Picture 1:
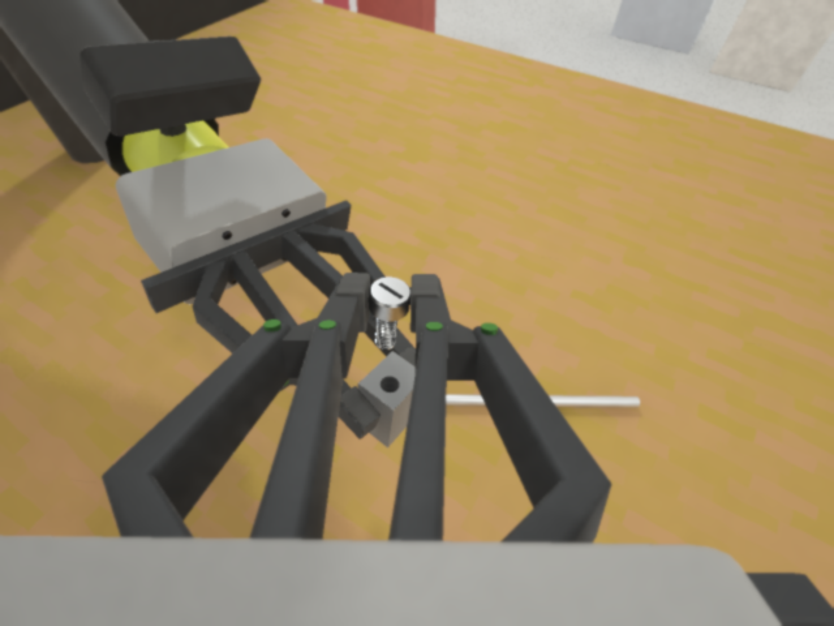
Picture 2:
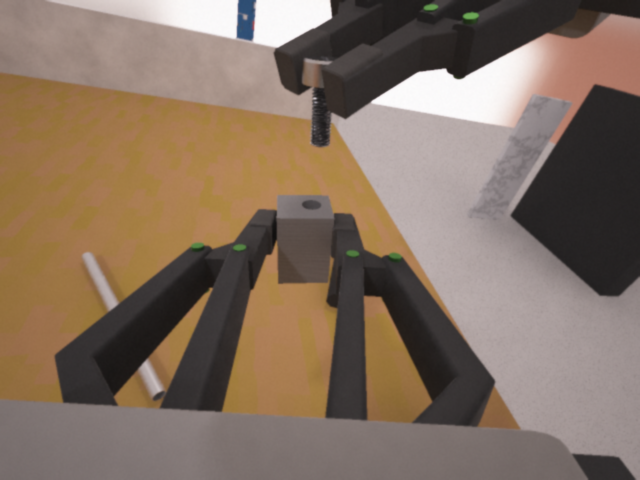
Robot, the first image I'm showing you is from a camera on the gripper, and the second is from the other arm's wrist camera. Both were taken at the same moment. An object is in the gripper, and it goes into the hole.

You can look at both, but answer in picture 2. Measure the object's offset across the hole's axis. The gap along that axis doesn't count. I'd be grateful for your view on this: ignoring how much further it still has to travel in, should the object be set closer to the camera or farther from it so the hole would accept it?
farther

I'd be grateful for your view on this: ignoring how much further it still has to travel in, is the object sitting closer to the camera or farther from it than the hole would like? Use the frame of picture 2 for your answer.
closer

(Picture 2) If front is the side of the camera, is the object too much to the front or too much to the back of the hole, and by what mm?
Too much to the front, 3 mm.

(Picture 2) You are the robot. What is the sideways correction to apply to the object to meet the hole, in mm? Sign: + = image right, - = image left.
-2 mm

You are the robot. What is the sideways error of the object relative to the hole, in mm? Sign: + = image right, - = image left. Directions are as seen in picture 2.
+2 mm
